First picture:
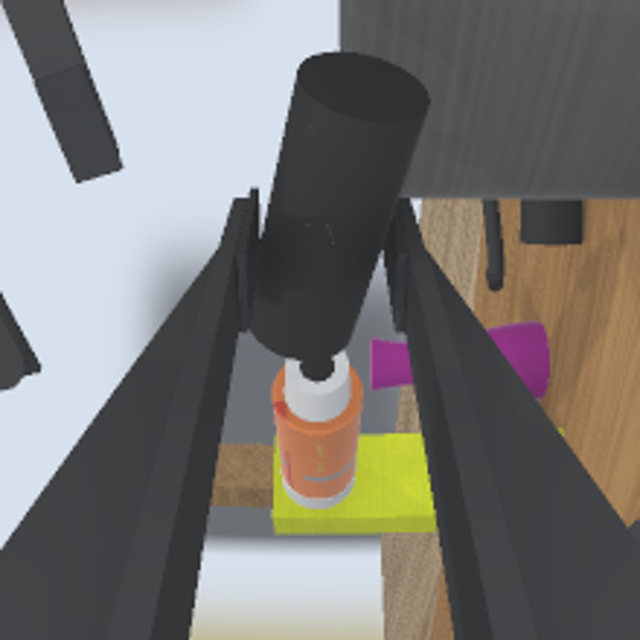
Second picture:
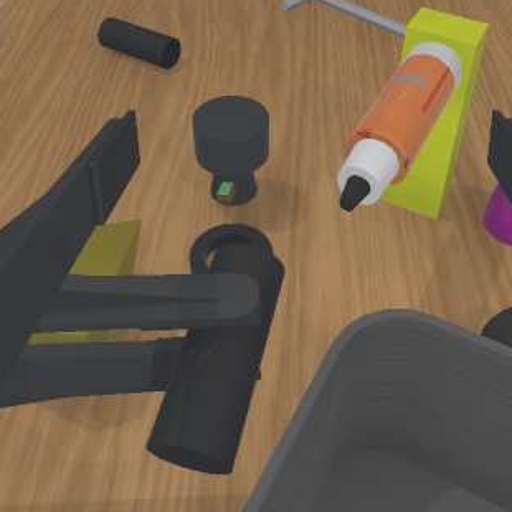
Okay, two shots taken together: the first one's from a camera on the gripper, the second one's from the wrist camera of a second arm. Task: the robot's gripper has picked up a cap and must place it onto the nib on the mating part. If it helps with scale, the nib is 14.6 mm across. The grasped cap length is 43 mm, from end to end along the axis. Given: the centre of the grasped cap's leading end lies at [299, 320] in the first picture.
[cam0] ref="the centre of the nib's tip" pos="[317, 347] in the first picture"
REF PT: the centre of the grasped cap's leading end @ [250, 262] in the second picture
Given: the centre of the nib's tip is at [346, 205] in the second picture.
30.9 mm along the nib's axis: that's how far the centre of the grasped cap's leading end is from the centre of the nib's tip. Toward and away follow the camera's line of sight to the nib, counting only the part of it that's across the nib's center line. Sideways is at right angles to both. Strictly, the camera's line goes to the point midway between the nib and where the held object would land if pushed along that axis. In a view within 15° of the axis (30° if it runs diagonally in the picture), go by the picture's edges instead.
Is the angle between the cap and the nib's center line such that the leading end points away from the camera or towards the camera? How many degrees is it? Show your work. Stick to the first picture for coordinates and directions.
Leading end at [299, 320]
30 mm back along its center line: [341, 169]
If it were straight, that would be at [294, 204]
The difference has a component of 41.5 px away from the camera
At about 5.9 px/mm, that's 41.5 / 5.9 = 7.0 mm
Its rear end leans asin(7.0 / 30) = 13° that way, so its leading end points towards the camera
So: 13° towards

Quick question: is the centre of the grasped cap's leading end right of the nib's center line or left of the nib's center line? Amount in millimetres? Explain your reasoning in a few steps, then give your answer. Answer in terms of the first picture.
Leading end at [299, 320], nib at [317, 347]
Gap along the axis ≈ 30.9 mm
Pushed straight on, it lands at [303, 400]
Its miss has a component of 15.2 px left
Scale that way ≈ 5.16 px/mm
Offset = 15.2 / 5.16 = 2.9 mm
So: 2.9 mm left

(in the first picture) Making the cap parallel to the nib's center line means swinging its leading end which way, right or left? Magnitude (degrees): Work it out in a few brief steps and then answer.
Leading end at [299, 320]
30 mm back along its center line: [341, 169]
If it were straight, that would be at [294, 204]
The difference has a component of 48.4 px right
At about 7.59 px/mm, that's 48.4 / 7.59 = 6.4 mm
Its rear end leans asin(6.4 / 30) = 12° that way, so its leading end points left
So: 12° right

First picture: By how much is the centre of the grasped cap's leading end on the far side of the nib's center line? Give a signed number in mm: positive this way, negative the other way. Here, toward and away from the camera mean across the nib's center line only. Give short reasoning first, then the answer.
The first picture: leading end at [299, 320], nib at [317, 347]
The second picture: leading end at [250, 262], nib at [346, 205]
Let g be the gap along the axis, d the offset away from the first picture's camera, and s the offset to the right in the first picture
s ≈ -2.9 mm
In the first picture it looks 4.2 mm out along the axis: 0.47 g + 0.88 d + 0.02 s = 4.2
In the second picture it looks 23.8 mm out along the axis: 0.74 g - 0.23 d + 0.63 s = 23.8
Solving: g = 31.0 mm, d = -11.7 mm
So: -11.7
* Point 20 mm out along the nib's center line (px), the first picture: [316, 294]
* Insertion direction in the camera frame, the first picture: [0.00, 0.62, 0.78]
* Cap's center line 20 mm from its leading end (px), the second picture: [224, 343]
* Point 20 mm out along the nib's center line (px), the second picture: [313, 256]
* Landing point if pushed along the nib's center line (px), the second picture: [308, 183]
